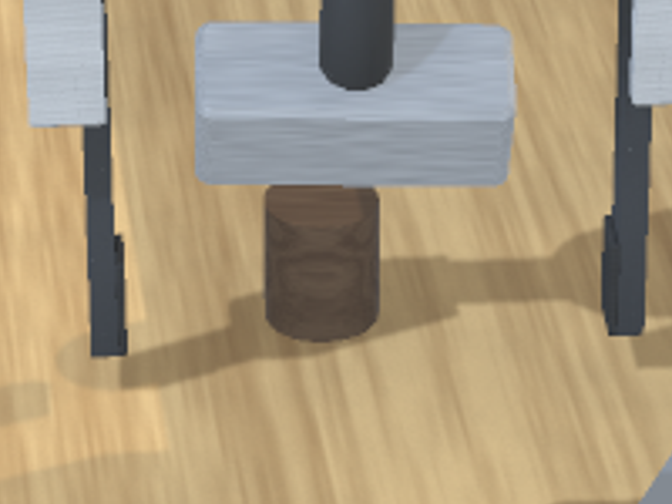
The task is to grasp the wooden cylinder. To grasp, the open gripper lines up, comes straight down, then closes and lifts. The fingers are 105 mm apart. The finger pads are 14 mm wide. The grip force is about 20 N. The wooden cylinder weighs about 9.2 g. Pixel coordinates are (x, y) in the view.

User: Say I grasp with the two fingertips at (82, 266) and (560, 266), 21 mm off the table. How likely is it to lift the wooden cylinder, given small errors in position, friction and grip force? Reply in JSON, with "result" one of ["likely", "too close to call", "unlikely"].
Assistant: {"result": "unlikely"}
